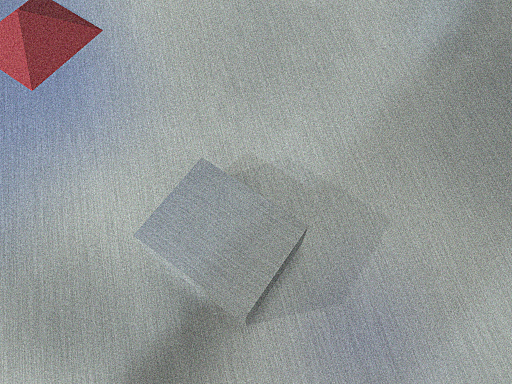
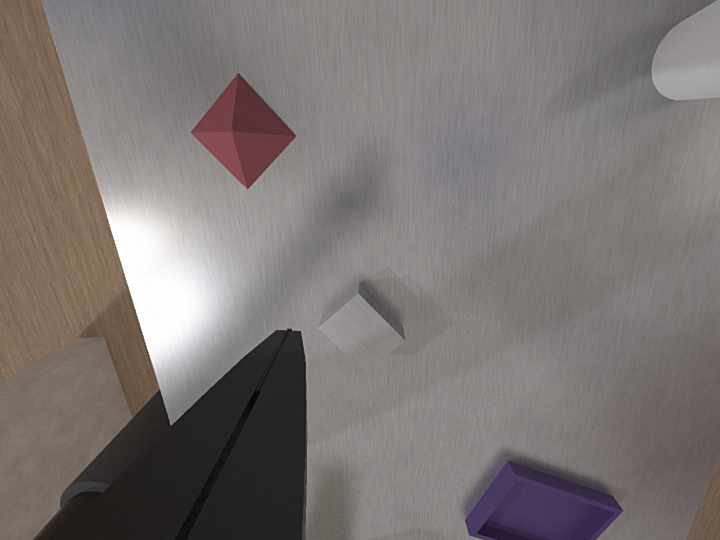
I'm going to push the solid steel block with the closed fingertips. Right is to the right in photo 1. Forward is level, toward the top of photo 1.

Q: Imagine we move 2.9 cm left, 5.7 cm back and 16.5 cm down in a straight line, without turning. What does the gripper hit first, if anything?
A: The table
